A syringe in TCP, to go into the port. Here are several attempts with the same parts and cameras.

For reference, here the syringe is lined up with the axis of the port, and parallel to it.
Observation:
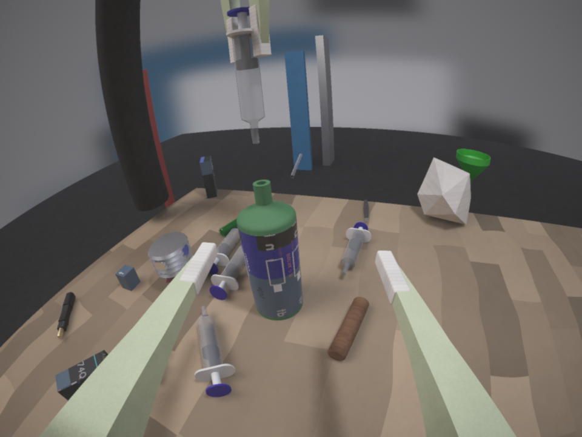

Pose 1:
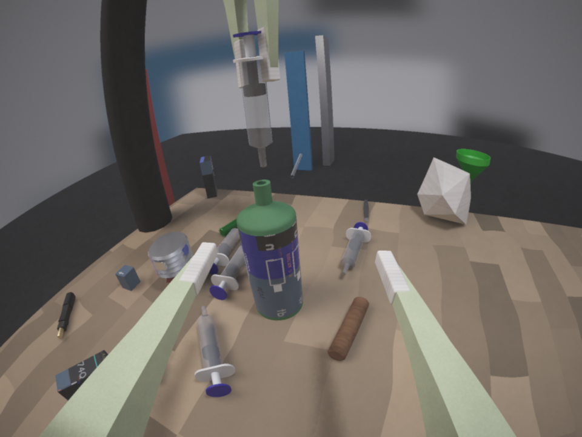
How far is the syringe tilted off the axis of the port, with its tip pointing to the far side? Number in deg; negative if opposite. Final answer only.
+7
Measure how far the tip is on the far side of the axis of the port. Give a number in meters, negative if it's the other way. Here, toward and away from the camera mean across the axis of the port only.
+0.0013
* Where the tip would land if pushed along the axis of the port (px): [265, 181]

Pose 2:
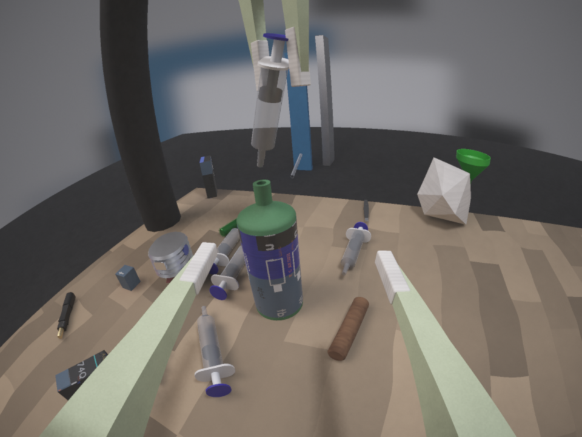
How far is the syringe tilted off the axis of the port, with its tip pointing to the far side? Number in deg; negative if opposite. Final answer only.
+18
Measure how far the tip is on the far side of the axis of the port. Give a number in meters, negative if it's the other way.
+0.0043
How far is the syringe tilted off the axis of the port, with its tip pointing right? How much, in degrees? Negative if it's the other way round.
-12
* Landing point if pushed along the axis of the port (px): [262, 180]

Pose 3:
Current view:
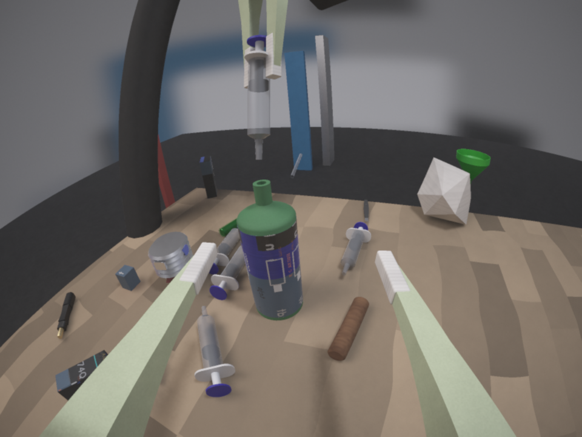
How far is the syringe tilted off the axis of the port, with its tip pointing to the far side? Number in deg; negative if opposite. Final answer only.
-17
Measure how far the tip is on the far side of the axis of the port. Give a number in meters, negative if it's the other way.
+0.0020
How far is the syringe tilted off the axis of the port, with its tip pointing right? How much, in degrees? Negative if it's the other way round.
-7
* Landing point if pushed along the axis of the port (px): [261, 181]

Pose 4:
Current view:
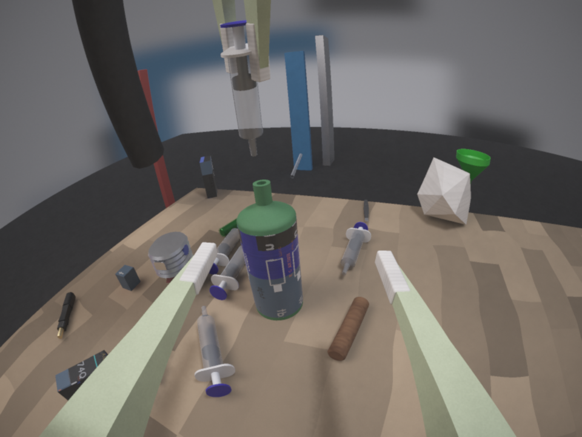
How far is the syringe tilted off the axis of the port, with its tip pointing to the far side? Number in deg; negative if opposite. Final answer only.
+19
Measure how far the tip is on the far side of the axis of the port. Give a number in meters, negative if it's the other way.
+0.0040
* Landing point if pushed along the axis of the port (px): [257, 181]

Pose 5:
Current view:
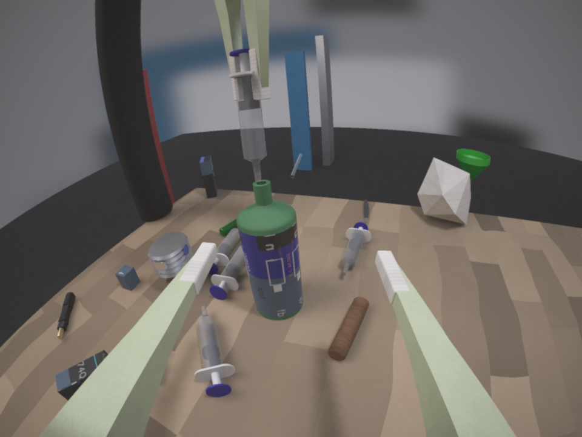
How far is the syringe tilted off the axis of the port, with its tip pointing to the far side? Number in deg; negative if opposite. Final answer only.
-4
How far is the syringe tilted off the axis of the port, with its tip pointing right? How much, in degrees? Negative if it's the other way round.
0
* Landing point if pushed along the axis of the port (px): [258, 183]

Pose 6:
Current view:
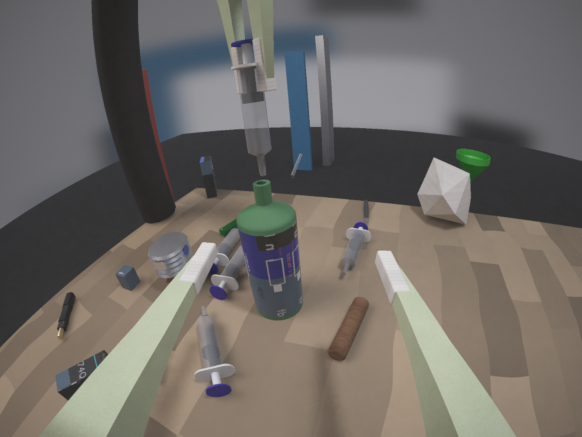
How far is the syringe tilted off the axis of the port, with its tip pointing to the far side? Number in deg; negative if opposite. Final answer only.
0
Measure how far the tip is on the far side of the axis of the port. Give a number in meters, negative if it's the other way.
-0.0028
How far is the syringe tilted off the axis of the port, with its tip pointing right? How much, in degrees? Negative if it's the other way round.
+1
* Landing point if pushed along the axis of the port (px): [264, 184]

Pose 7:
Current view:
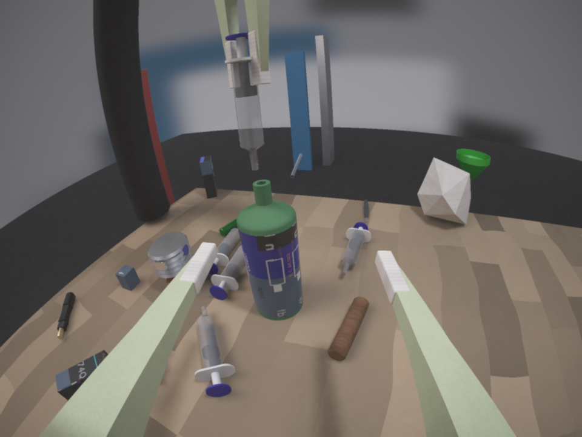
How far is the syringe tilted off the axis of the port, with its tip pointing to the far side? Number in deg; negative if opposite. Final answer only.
+2
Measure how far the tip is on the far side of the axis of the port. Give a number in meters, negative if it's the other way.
-0.0016
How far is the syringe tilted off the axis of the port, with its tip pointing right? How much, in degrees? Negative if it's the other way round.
0
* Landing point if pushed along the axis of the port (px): [257, 184]
